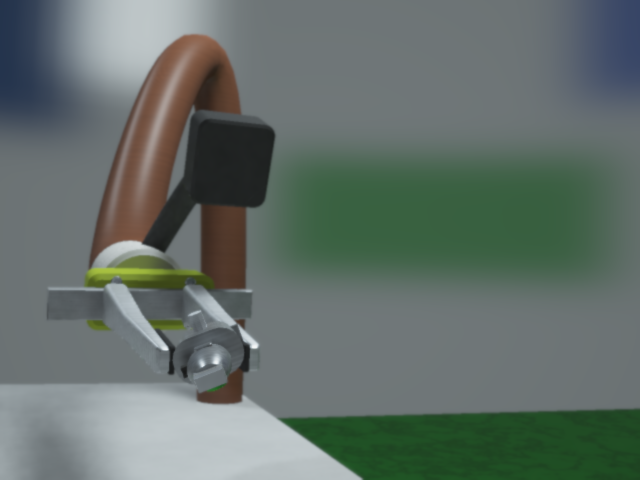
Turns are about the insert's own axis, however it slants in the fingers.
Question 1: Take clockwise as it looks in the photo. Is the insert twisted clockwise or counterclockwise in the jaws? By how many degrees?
23 deg counterclockwise
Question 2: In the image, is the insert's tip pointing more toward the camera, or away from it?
Toward
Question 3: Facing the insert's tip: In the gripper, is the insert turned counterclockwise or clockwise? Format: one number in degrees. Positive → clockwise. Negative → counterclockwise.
-23
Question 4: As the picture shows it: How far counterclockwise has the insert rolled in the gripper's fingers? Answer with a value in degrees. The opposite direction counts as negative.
23
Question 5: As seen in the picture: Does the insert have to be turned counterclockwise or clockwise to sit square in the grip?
Clockwise
